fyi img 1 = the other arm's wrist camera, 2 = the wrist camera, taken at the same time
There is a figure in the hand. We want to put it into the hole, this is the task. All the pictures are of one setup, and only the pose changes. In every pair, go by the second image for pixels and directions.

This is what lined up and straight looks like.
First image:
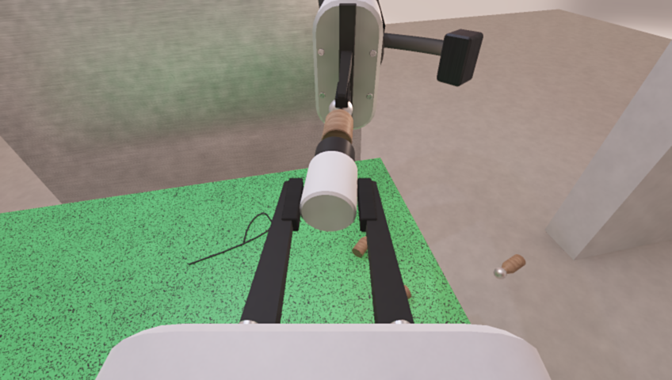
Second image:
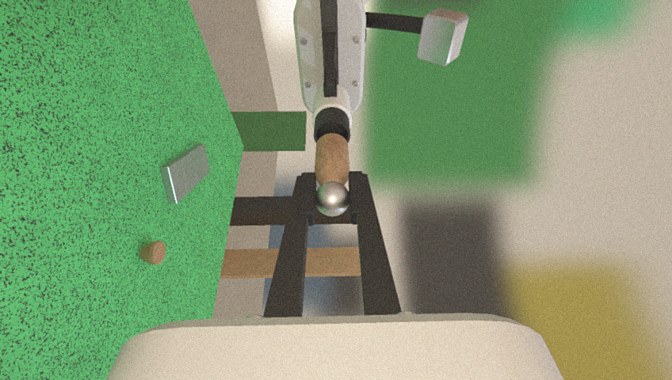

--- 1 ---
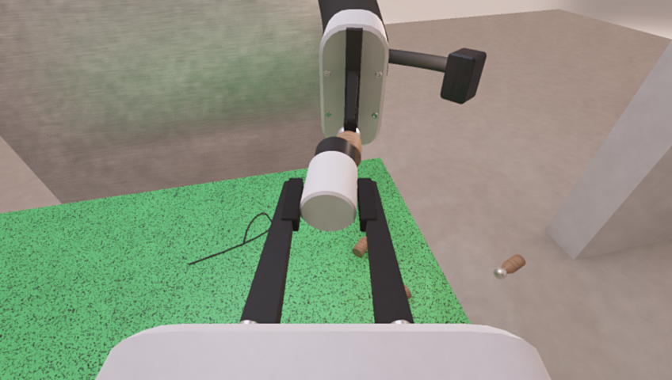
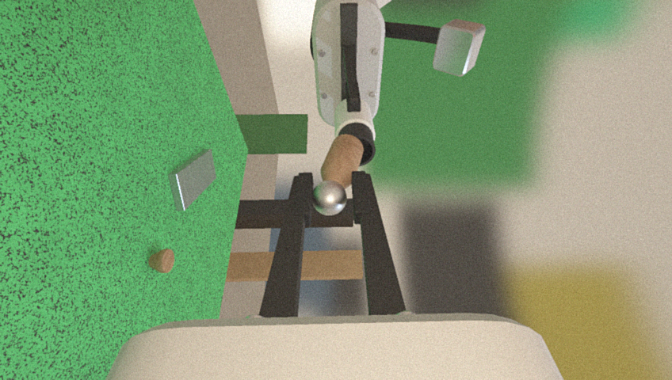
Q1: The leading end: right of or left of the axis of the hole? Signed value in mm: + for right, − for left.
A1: -4.7

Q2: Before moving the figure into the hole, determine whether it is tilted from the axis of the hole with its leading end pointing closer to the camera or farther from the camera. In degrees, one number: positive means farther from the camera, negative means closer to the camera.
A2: 2

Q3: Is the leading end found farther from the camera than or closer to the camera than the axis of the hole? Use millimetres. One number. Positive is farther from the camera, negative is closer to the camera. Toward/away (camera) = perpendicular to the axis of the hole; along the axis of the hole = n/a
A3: -5.8
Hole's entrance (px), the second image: (356, 151)
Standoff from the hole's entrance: 3.9 mm

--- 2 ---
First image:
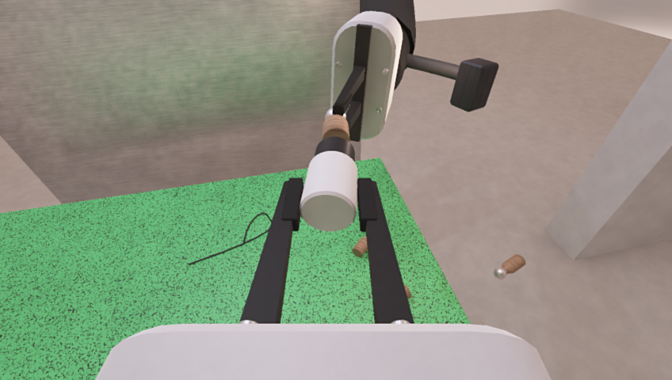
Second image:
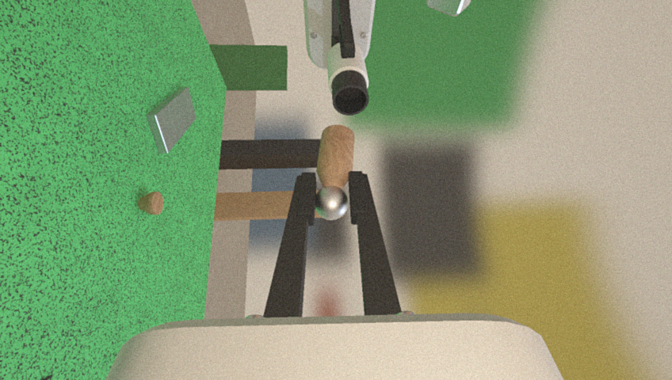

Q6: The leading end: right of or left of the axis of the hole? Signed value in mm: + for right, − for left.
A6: -8.6

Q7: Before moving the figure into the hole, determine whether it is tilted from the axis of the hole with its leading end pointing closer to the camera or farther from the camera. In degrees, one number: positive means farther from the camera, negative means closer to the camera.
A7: -3

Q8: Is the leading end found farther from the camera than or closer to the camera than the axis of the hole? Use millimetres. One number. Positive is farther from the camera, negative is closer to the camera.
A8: 0.4
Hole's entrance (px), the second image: (350, 101)
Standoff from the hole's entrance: 26.0 mm

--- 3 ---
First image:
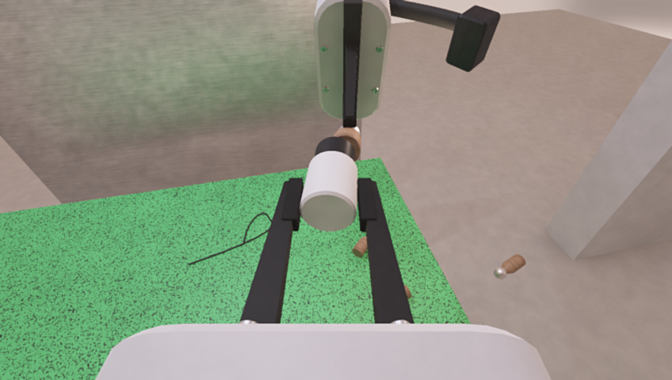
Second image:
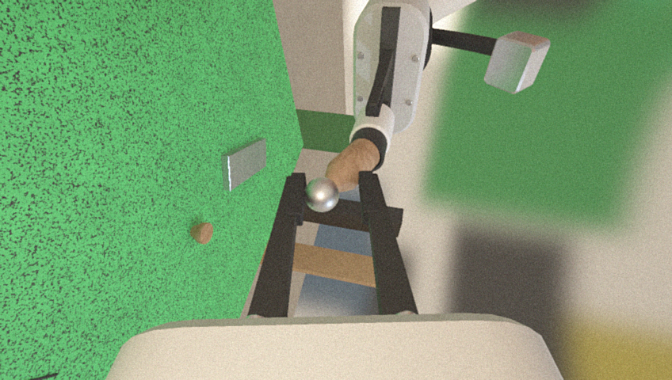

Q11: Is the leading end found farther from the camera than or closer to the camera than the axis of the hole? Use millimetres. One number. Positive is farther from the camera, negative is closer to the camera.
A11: -4.5
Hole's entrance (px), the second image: (365, 157)
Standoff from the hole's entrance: 2.8 mm

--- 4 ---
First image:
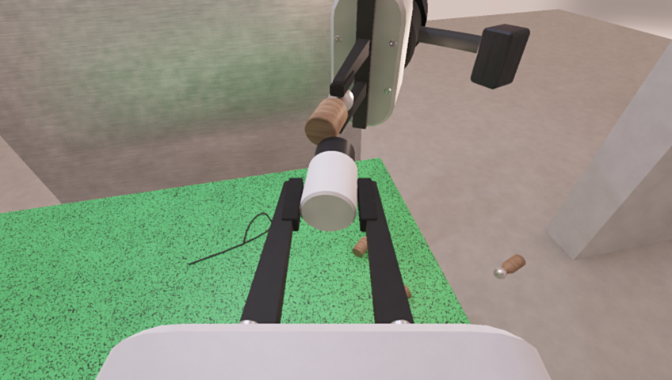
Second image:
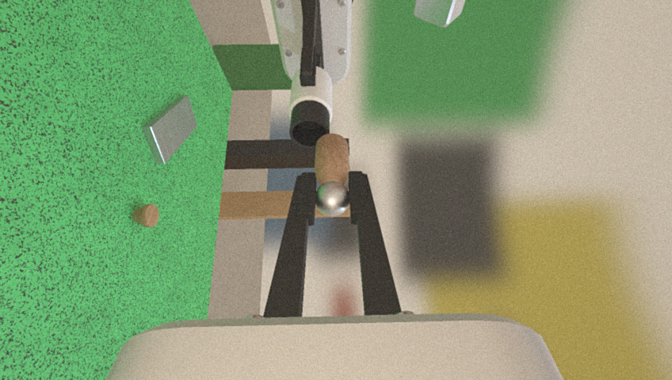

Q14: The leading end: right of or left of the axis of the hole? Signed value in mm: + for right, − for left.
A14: 11.6

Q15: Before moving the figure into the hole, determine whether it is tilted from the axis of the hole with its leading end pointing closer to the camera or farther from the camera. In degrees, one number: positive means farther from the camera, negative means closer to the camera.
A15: 12

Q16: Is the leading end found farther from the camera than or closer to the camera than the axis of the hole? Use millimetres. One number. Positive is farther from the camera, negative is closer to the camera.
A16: 6.8
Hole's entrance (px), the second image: (309, 134)
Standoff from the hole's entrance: 1.8 mm
